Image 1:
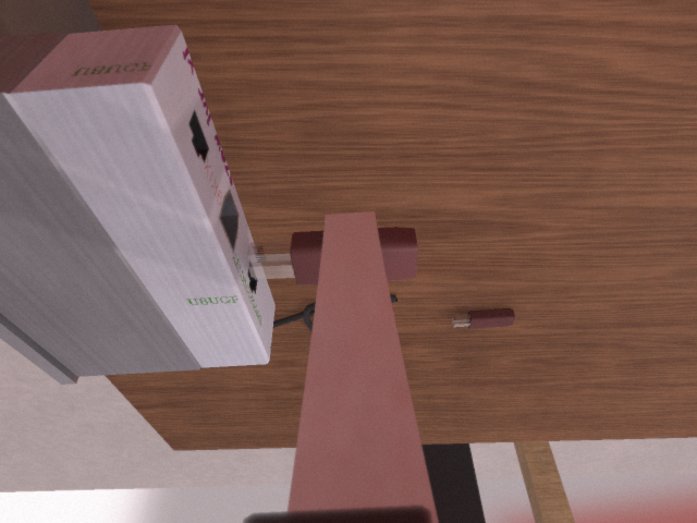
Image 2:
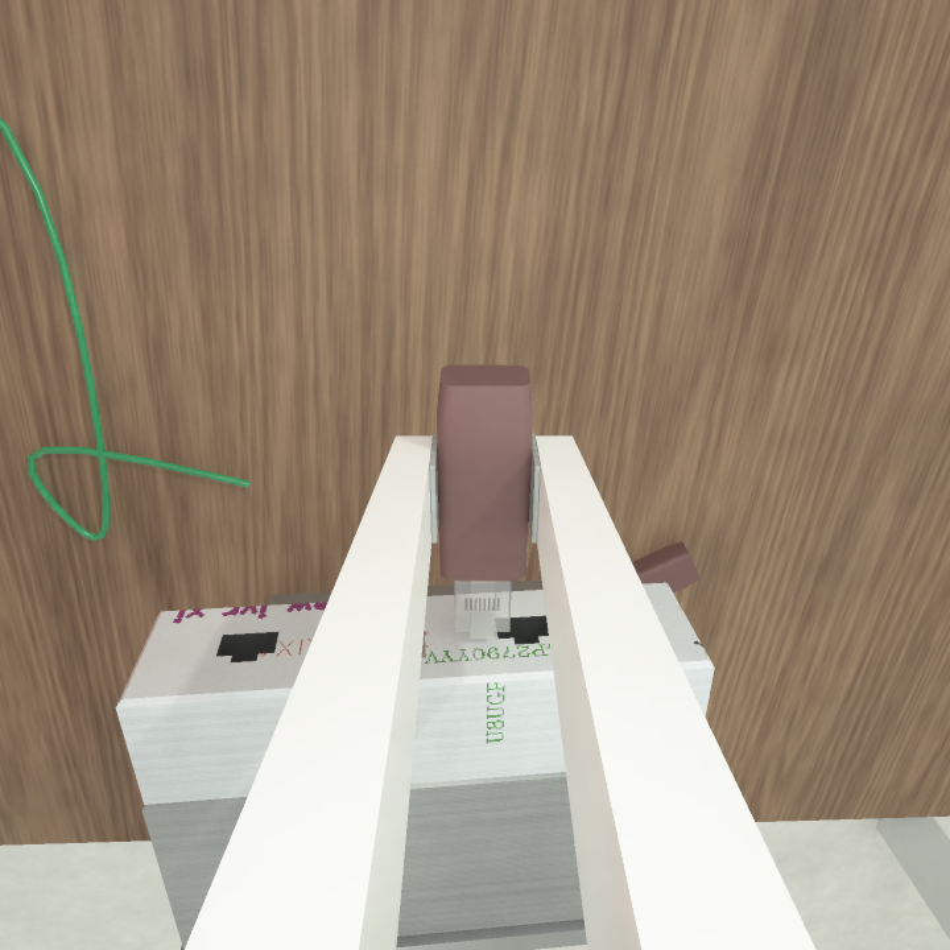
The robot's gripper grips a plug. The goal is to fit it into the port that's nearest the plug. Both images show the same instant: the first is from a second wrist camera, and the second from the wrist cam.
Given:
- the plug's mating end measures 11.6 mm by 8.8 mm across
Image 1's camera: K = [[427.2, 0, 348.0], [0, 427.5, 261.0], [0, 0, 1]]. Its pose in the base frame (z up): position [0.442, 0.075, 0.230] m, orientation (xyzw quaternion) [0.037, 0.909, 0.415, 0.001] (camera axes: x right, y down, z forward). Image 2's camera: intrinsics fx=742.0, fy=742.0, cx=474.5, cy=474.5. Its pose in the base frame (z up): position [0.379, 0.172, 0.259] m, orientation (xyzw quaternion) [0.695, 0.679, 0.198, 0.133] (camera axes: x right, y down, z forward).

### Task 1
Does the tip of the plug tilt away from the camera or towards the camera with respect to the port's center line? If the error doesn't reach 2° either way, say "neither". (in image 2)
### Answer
neither
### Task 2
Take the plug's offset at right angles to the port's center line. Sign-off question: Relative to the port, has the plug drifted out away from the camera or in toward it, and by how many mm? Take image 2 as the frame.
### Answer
In toward the camera, 1.4 mm
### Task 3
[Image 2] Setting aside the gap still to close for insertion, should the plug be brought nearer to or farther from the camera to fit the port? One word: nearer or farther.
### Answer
farther
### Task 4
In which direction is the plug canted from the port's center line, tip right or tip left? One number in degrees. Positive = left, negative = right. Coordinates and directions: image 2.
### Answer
0
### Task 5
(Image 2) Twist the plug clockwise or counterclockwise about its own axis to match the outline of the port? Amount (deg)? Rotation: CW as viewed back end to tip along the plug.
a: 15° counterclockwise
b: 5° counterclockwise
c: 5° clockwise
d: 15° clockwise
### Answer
b
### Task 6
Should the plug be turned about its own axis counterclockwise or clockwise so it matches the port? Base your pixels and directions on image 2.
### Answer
counterclockwise
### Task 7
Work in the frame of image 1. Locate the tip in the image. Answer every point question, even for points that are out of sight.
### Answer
(252, 261)
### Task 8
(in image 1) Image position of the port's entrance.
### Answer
(252, 277)
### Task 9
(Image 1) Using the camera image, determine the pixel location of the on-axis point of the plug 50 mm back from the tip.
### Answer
(395, 254)
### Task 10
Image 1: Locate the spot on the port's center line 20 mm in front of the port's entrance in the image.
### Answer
(307, 274)
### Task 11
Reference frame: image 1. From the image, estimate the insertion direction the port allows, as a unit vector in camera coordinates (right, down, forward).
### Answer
[-1.00, 0.07, 0.03]
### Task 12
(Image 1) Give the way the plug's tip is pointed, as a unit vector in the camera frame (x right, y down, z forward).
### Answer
[-1.00, 0.05, 0.04]
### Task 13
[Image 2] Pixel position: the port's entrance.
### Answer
(523, 626)
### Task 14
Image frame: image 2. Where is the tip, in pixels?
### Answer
(482, 622)
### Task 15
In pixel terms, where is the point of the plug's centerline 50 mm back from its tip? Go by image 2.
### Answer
(484, 408)
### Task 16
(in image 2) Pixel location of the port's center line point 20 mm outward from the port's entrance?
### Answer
(526, 549)
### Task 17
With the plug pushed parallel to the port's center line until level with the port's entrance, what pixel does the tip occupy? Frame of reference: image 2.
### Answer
(482, 629)
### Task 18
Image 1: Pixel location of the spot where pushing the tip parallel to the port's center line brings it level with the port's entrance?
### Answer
(246, 261)
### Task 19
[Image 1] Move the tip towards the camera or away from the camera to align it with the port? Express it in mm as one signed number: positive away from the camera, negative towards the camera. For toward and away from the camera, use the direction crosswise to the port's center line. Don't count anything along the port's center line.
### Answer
6.9
